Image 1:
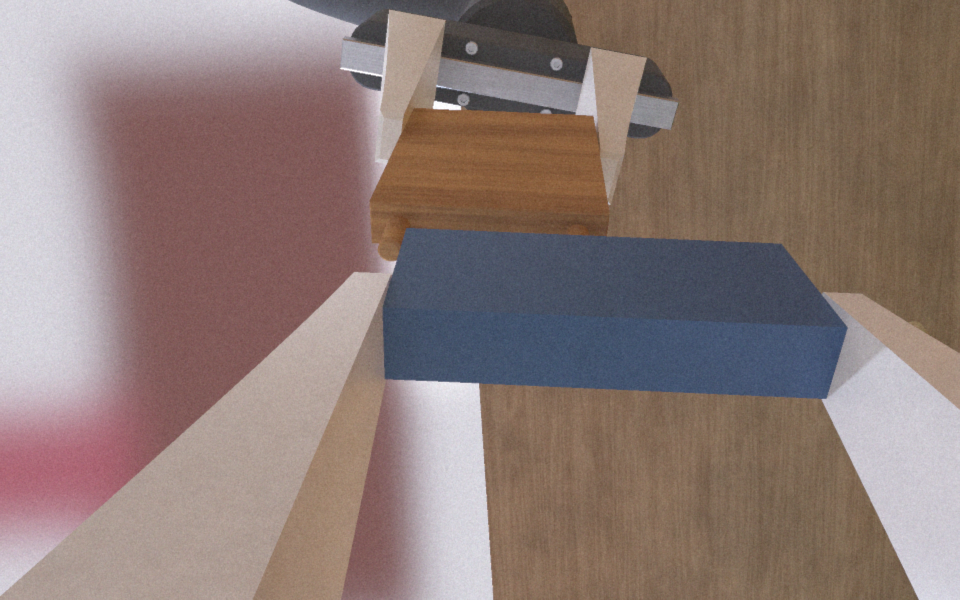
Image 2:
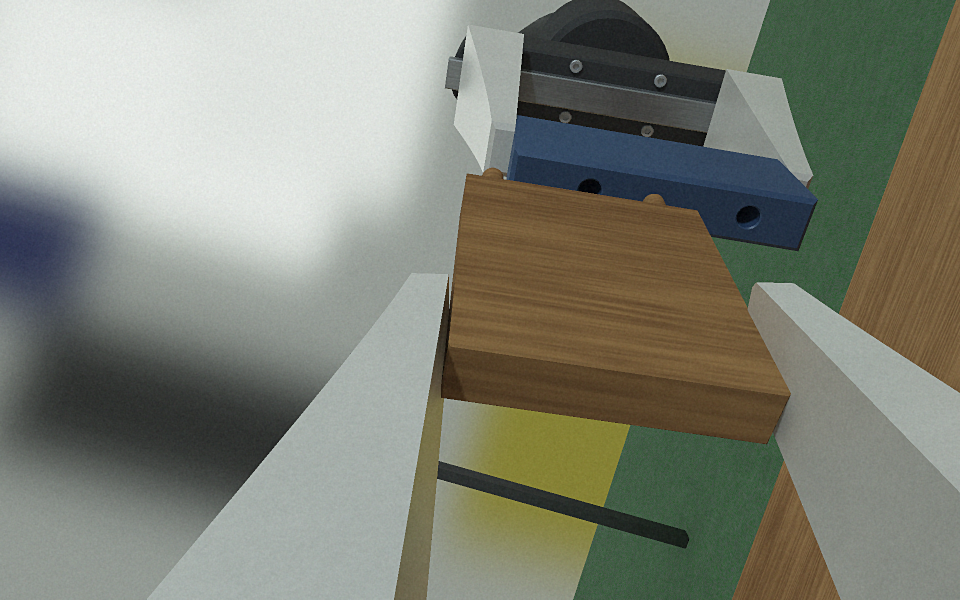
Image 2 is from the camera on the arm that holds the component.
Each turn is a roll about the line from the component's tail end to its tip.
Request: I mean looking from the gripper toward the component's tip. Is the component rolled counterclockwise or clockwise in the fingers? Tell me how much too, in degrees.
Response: clockwise, 8 degrees
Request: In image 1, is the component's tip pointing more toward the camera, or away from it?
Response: toward
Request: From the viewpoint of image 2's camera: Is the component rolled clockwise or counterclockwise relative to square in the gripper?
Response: clockwise
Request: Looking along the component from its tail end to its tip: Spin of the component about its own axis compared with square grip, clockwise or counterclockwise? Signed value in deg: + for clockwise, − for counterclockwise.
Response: 8
